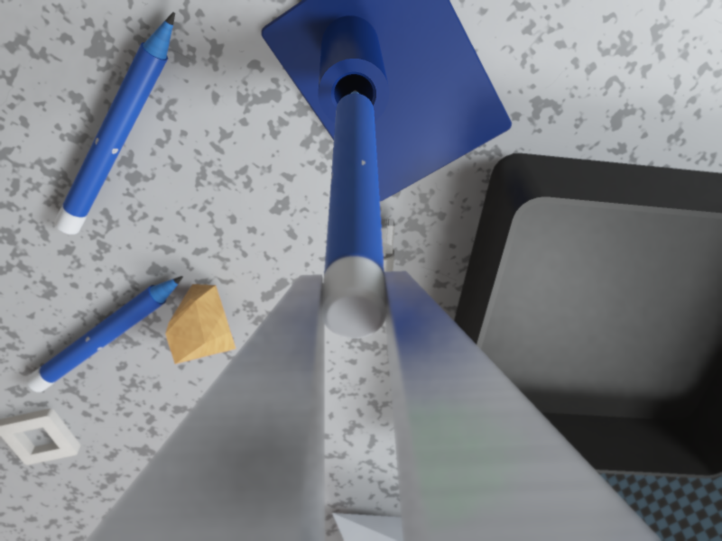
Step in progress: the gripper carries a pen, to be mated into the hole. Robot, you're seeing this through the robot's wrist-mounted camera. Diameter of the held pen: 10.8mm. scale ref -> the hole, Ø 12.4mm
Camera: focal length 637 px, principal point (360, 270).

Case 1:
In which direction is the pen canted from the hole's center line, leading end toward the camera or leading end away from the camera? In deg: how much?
0 degrees

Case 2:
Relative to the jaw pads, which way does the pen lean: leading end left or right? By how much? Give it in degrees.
Right, 2 degrees

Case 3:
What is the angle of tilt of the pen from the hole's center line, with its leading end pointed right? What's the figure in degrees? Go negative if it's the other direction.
2

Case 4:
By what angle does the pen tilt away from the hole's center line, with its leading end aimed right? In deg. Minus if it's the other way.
2

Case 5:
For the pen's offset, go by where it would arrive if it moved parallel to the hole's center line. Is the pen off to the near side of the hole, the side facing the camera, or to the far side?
near

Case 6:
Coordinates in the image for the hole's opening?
(353, 94)

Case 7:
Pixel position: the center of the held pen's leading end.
(355, 92)

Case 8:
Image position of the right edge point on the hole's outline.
(373, 93)

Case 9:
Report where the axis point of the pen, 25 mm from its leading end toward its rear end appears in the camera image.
(354, 122)

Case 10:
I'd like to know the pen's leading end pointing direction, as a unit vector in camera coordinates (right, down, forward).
[-0.01, -0.57, 0.82]

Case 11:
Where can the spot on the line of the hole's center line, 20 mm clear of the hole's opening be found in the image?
(355, 117)

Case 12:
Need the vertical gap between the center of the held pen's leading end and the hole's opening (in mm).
4 mm

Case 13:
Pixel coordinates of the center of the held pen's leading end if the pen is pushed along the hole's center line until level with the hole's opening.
(354, 87)

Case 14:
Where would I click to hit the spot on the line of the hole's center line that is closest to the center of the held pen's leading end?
(354, 99)
